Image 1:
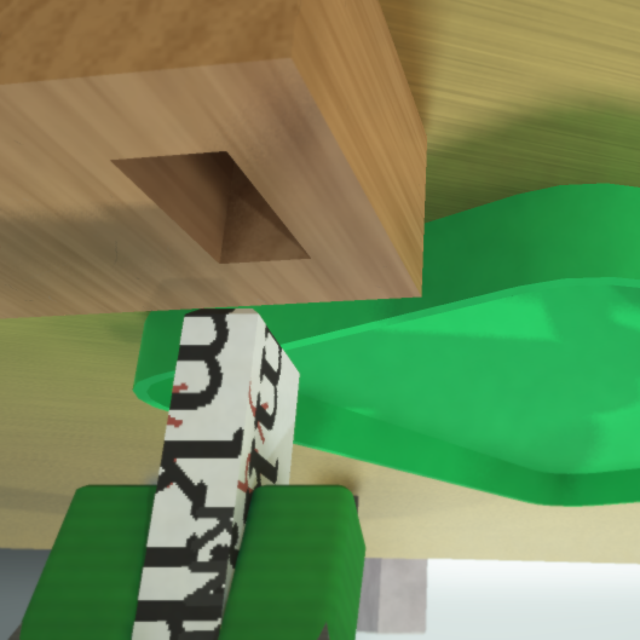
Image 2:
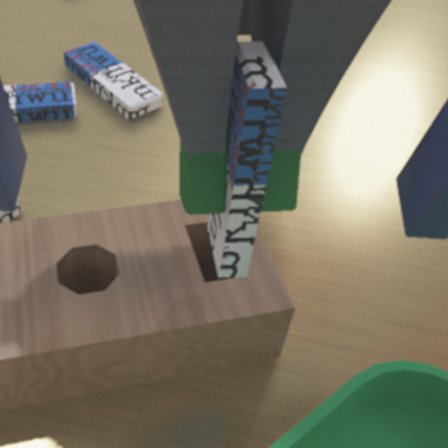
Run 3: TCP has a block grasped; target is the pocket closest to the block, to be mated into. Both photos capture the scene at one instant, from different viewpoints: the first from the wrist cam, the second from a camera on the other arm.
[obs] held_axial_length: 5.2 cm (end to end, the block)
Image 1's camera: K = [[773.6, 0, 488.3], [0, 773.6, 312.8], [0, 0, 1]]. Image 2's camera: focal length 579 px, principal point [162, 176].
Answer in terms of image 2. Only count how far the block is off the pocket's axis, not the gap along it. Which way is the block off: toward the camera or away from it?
Toward the camera, 8.4 mm.
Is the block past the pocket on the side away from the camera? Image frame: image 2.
No
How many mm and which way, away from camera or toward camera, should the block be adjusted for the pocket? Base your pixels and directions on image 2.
8.4 mm away from the camera.
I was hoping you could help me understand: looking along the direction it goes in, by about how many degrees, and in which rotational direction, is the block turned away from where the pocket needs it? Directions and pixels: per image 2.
7.6° clockwise
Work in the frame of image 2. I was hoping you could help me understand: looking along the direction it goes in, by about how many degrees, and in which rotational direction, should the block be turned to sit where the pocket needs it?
7.6° counterclockwise
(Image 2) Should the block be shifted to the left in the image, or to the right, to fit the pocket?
It should be shifted to the left.
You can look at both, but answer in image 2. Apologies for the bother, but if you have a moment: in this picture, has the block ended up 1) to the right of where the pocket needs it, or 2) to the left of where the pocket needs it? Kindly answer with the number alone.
1
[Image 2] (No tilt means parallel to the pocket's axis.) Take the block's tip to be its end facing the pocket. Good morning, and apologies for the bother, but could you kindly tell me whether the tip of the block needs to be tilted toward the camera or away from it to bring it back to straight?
Away
